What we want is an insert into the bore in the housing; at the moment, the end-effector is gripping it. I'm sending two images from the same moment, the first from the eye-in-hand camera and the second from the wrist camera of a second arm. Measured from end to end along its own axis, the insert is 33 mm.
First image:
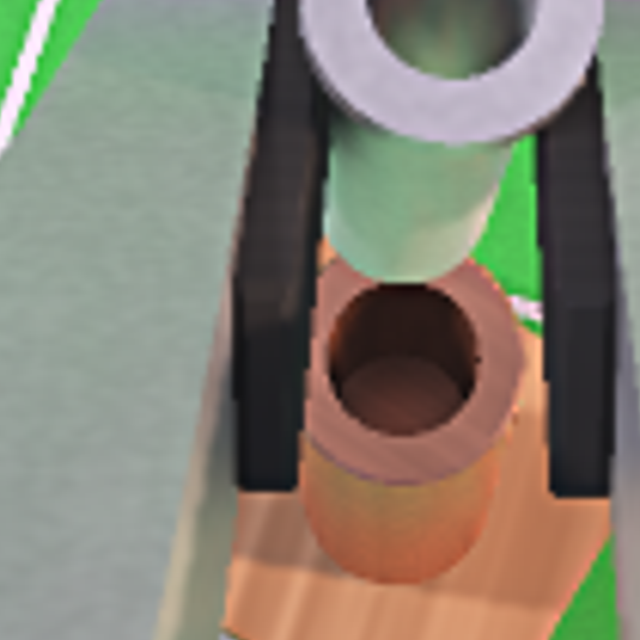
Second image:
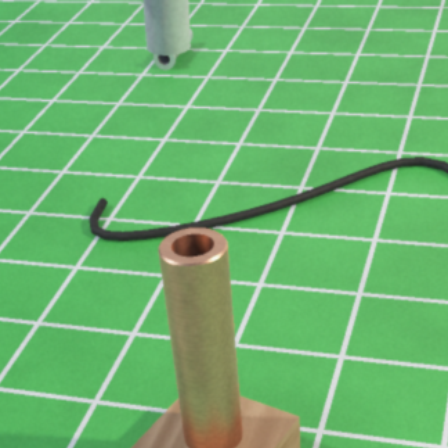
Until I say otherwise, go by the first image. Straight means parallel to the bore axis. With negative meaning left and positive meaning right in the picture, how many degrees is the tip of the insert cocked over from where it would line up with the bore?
-3°

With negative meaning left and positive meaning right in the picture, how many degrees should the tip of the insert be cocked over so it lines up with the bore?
3°
